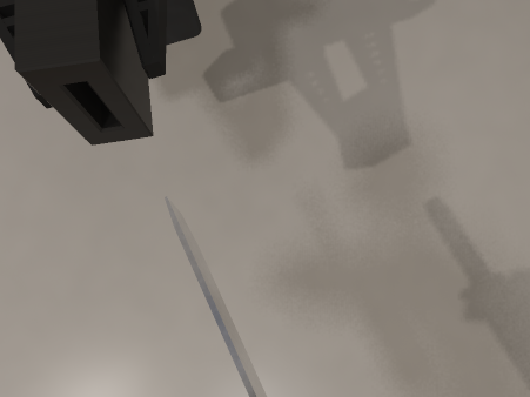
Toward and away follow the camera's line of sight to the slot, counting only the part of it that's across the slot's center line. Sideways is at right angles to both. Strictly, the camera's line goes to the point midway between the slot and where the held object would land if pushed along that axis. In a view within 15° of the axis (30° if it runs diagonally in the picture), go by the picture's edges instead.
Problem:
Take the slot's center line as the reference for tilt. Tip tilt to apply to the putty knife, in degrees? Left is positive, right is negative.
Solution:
-16°
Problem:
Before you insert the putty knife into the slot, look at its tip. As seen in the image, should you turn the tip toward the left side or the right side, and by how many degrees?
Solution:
The right side, 16 degrees
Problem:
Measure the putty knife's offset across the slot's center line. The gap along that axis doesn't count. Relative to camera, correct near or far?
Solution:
Far
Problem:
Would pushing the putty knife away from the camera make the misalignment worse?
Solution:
No
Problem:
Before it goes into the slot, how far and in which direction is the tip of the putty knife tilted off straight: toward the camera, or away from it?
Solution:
7° away from the camera
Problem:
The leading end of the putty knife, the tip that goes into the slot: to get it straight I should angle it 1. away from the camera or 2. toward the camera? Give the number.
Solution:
2
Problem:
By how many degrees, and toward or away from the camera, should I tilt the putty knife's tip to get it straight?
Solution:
7 degrees, toward the camera.
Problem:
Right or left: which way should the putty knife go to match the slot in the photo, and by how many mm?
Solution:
Left, 14.5 mm
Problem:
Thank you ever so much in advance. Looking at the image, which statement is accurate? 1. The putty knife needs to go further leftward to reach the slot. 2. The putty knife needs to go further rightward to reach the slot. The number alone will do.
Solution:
1
